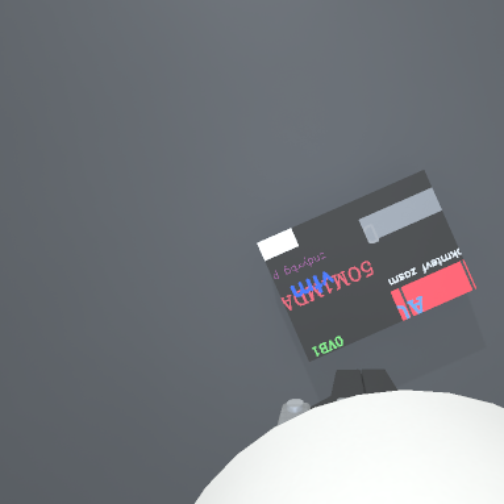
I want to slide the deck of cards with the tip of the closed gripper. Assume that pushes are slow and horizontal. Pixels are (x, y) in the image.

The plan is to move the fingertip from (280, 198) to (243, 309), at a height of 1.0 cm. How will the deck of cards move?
It slides, and turns counterclockwise by about 30° (seen from above).
